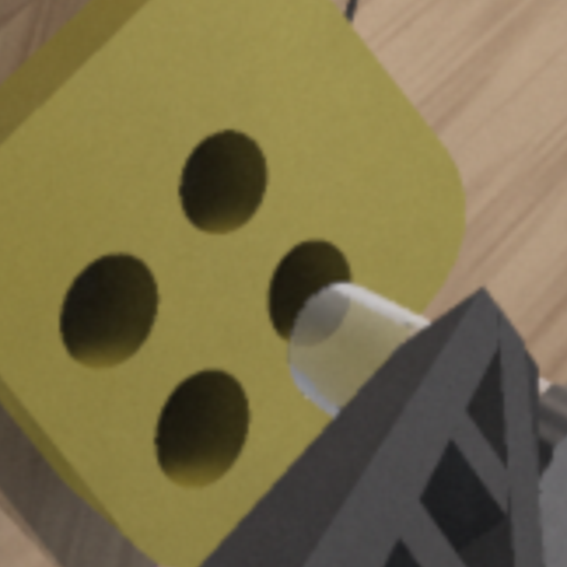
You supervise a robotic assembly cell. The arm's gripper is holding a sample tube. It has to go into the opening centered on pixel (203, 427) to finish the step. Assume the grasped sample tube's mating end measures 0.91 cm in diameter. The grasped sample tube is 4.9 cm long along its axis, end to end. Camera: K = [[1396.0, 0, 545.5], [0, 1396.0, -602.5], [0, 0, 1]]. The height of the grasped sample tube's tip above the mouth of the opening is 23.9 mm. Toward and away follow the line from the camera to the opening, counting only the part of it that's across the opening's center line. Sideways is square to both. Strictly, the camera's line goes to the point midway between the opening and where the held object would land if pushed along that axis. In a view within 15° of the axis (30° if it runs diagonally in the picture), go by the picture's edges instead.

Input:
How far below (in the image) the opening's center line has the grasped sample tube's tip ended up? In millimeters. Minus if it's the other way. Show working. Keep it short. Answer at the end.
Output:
Tip at [334, 341], opening at [203, 427]
Gap along the axis ≈ 23.9 mm
Pushed straight in, it lands at [237, 304]
Its miss has a component of 126.2 px toward the top of the picture
Scale that way ≈ 12.36 px/mm
Offset = 126.2 / 12.36 = 10.2 mm
Answer: -10.2
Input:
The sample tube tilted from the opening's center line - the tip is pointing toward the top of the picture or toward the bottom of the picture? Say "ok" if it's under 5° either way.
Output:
ok
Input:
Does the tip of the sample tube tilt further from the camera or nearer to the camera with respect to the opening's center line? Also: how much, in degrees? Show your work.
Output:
Tip at [334, 341]
30 mm back along its center line: [481, 432]
If it were straight, that would be at [506, 407]
The difference has a component of 15.6 px nearer to the camera
At about 12.16 px/mm, that's 15.6 / 12.16 = 1.3 mm
Its tail end leans asin(1.3 / 30) = 2° that way, so its tip points further from the camera
Answer: 2° further
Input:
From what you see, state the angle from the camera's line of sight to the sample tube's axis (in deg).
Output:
24
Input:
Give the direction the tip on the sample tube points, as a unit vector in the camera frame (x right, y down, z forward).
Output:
[-0.47, 0.33, 0.82]
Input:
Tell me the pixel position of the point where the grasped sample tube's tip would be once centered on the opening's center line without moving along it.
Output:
[299, 486]
